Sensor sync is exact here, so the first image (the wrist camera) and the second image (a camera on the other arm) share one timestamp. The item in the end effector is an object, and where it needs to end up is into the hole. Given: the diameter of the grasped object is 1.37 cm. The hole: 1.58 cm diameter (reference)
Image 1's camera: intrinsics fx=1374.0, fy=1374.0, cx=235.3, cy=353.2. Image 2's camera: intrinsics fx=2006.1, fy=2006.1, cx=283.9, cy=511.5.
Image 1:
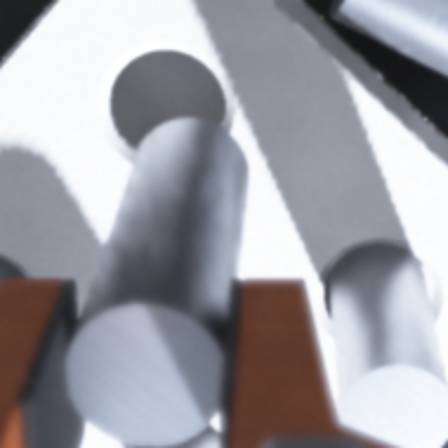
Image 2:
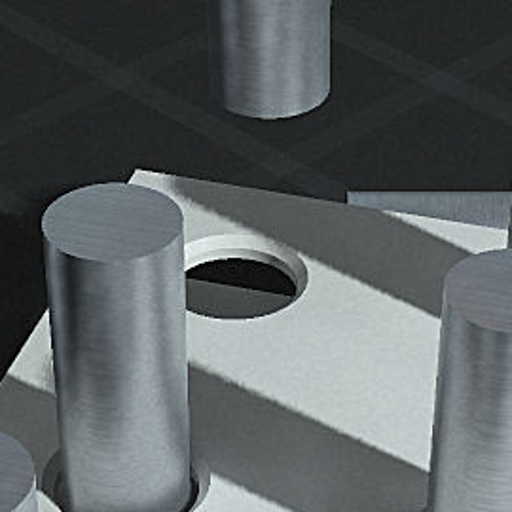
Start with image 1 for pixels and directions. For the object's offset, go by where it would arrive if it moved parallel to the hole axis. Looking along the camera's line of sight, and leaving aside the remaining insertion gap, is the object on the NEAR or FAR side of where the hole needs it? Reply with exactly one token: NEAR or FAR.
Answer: NEAR
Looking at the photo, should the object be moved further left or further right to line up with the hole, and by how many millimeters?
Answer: Further left, 5 mm
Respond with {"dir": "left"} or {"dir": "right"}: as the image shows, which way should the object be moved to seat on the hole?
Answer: {"dir": "left"}
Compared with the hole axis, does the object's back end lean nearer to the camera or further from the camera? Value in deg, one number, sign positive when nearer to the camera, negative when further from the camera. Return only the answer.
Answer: -0.3
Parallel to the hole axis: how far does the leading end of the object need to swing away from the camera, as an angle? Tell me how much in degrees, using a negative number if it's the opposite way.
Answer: 0.3
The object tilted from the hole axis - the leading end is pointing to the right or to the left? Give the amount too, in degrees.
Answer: 1.1° right
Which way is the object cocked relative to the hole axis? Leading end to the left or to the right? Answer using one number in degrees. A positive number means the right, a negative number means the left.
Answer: 1.1
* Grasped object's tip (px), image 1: [191, 175]
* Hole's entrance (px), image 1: [166, 109]
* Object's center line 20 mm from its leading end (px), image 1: [176, 243]
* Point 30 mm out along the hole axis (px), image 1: [146, 191]
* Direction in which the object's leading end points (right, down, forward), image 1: [0.05, -0.46, 0.88]
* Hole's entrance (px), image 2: [233, 275]
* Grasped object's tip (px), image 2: [269, 87]
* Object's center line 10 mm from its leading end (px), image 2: [269, 7]
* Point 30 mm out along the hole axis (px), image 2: [232, 54]
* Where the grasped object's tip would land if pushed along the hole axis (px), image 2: [268, 265]
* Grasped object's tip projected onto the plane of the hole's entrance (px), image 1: [202, 109]
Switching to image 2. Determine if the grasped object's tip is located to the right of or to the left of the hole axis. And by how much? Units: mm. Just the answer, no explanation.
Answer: 4 mm right
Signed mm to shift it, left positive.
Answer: 4 mm
